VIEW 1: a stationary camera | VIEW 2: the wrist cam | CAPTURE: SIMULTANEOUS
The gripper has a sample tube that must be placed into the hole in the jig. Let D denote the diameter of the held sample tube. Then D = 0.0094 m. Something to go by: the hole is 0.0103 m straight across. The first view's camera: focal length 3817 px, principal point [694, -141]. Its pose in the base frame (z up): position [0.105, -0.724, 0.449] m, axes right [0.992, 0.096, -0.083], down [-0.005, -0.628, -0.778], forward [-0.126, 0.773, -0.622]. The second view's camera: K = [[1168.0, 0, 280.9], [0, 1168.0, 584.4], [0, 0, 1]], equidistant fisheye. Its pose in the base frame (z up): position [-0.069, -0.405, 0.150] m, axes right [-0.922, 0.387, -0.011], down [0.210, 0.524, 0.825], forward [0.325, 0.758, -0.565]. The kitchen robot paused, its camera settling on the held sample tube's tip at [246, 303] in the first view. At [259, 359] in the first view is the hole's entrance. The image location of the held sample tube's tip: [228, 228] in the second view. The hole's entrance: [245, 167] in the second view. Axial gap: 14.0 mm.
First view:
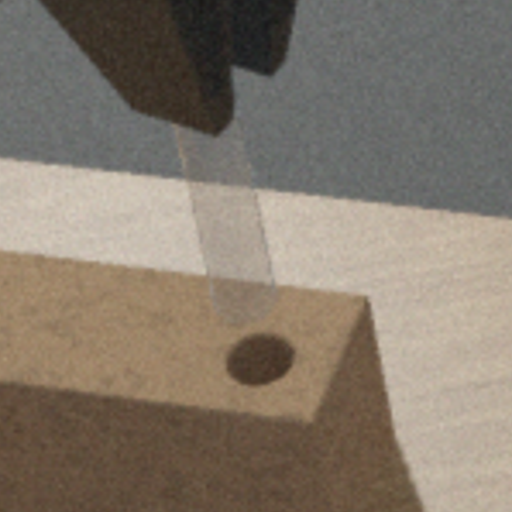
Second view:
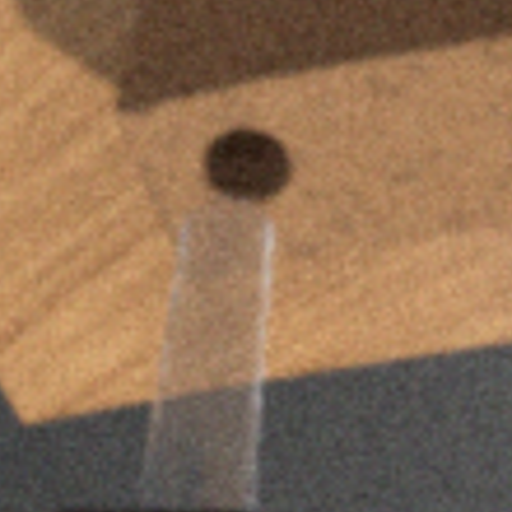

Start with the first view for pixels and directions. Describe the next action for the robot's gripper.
Swing the sample tube's tail end 2° farther from the camera, pivoting on its tip. Shift the sample tube 2 mm farther from the camera. Then slide it straight in.
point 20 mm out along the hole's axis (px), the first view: [239, 264]
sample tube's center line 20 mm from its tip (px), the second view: [213, 355]
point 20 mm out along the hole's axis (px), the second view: [239, 277]
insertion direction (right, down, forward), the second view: [0.01, -0.83, 0.56]
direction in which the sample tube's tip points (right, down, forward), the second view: [0.04, -0.81, 0.58]
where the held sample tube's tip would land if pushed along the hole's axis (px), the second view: [233, 154]
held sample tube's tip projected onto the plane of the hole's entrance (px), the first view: [260, 369]
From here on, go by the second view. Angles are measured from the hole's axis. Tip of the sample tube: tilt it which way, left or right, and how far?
2° to the left
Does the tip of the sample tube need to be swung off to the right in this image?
No.
